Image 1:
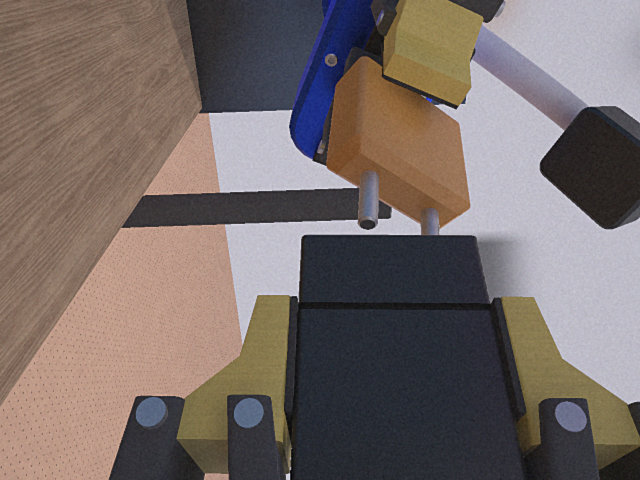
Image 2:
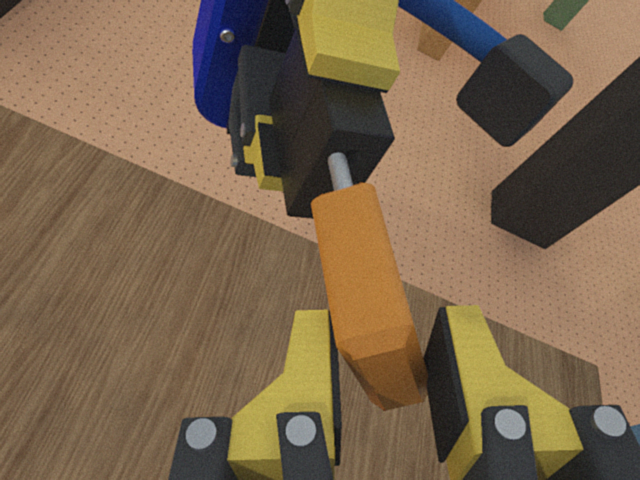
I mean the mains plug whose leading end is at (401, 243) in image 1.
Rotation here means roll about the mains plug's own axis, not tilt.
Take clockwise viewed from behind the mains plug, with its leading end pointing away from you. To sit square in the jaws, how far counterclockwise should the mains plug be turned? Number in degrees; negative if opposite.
-14.4
